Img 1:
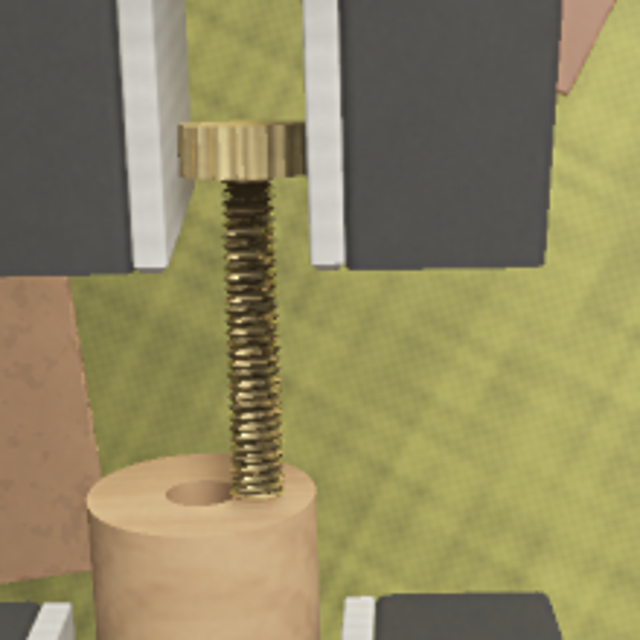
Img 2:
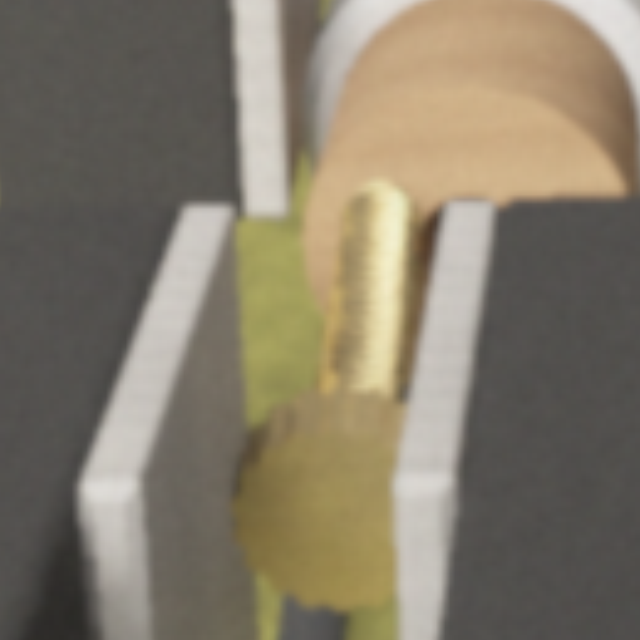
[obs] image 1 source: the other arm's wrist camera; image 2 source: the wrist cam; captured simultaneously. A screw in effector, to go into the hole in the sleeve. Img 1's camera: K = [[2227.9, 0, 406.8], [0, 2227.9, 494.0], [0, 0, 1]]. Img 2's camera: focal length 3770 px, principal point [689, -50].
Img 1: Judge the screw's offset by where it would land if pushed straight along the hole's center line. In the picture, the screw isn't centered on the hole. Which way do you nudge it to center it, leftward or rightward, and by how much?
Leftward, 3.1 mm
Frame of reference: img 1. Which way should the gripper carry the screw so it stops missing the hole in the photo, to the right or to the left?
It should carry it to the left.
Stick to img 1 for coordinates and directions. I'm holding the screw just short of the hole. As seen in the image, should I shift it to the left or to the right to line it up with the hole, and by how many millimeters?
To the left, 3.1 mm
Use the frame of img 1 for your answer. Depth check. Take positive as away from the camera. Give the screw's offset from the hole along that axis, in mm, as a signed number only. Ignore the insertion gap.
-1.7
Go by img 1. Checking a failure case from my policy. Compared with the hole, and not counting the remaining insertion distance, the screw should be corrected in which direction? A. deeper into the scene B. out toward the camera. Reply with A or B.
A
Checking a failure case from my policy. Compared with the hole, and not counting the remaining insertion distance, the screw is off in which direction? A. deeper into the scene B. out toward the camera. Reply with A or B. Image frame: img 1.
B
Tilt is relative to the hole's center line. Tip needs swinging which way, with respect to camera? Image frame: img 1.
Away from the camera.
